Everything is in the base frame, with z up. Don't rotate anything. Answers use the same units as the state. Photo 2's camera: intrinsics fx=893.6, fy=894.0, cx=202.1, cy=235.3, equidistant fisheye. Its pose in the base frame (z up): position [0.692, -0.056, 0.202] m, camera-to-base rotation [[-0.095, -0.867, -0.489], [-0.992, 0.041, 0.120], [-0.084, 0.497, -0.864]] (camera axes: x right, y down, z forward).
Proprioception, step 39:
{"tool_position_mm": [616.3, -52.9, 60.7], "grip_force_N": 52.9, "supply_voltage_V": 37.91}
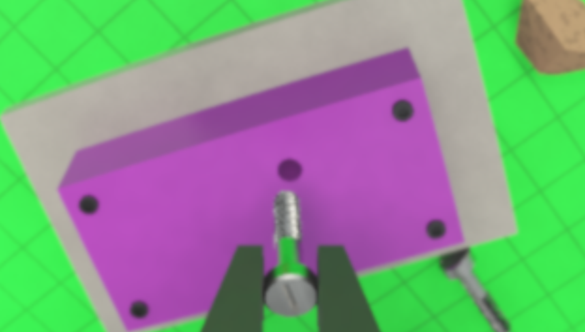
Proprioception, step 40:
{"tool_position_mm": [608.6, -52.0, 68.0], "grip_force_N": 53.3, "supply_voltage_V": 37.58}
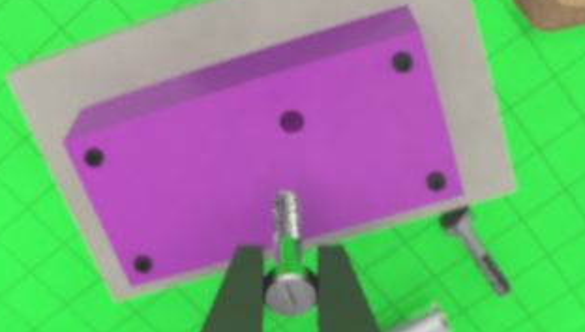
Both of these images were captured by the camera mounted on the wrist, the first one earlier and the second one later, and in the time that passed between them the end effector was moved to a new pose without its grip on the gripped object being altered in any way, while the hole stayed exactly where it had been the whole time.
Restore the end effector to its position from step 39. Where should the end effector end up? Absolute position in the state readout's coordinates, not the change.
[616.3, -52.9, 60.7]
